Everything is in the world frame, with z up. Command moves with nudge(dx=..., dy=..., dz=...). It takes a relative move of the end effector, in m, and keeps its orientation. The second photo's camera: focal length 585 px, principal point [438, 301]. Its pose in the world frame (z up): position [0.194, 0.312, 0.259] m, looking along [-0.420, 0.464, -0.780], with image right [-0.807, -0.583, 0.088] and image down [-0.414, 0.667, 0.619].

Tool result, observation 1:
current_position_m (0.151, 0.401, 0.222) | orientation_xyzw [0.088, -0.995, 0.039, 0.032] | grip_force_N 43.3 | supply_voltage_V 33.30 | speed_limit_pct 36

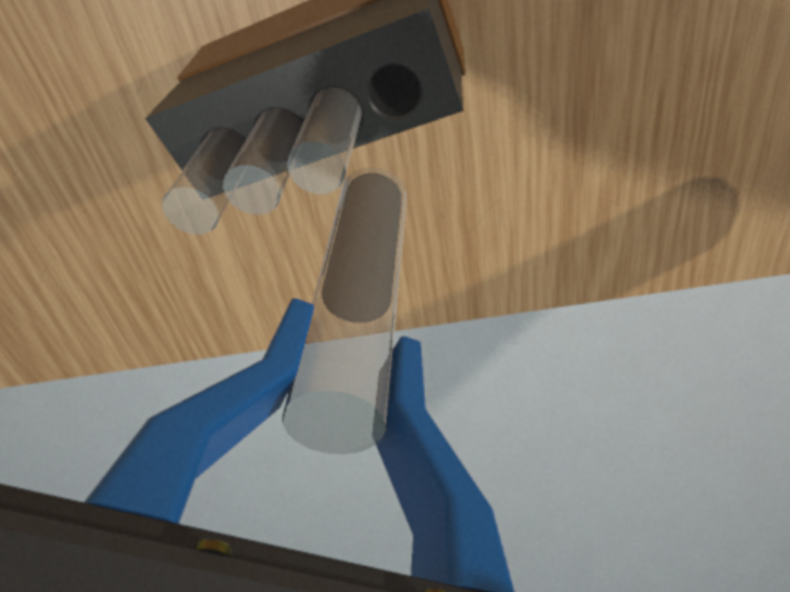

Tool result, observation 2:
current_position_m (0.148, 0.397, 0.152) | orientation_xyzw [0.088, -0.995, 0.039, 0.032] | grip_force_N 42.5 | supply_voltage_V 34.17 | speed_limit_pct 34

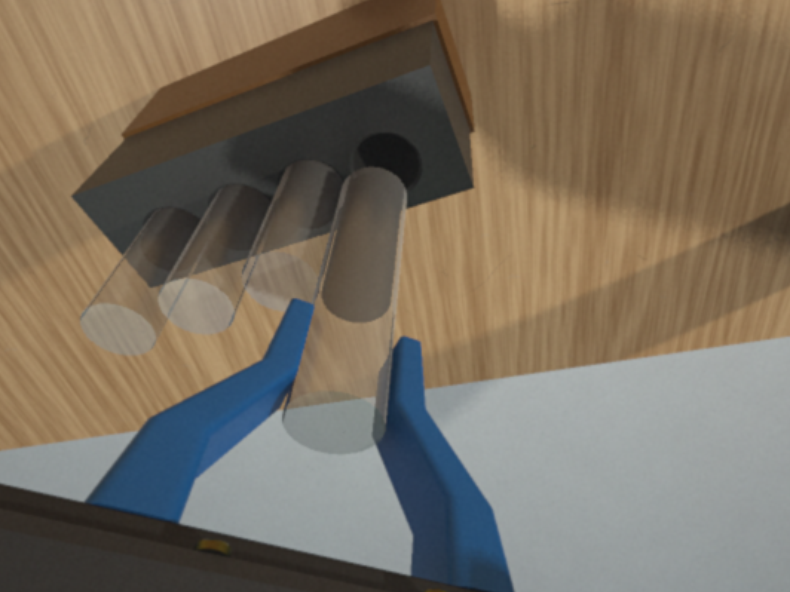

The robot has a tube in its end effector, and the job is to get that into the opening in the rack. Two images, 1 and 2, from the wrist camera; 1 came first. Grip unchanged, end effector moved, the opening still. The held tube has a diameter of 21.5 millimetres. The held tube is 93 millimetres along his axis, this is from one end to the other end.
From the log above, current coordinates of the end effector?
(0.148, 0.397, 0.152)
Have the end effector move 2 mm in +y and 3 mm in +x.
nudge(dx=0.003, dy=0.002, dz=0.000)
